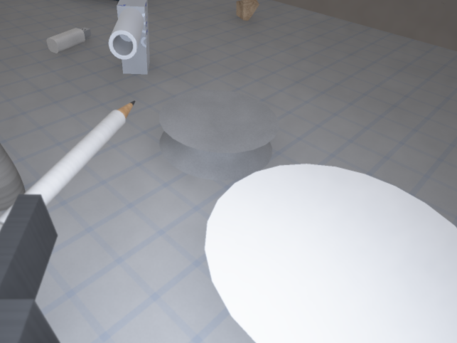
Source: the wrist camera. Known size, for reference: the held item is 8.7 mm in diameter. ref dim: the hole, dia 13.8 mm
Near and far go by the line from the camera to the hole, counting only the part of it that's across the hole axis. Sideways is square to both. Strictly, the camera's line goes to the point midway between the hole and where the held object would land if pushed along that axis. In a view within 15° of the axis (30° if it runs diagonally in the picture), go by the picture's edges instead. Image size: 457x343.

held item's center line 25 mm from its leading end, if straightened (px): (129, 125)
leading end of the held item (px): (134, 101)
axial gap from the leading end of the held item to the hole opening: 68.8 mm
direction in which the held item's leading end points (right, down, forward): [0.33, -0.64, 0.70]
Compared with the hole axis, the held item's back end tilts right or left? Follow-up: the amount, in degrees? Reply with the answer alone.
18° left
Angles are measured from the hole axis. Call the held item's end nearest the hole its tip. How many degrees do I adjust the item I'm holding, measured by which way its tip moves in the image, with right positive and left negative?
-18°
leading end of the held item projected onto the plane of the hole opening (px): (145, 53)
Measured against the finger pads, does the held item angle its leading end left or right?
right
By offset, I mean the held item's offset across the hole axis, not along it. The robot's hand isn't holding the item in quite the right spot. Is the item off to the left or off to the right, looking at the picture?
It's off to the right.
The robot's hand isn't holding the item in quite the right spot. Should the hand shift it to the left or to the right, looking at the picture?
It should shift it to the left.
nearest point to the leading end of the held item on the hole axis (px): (105, 92)
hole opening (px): (122, 45)
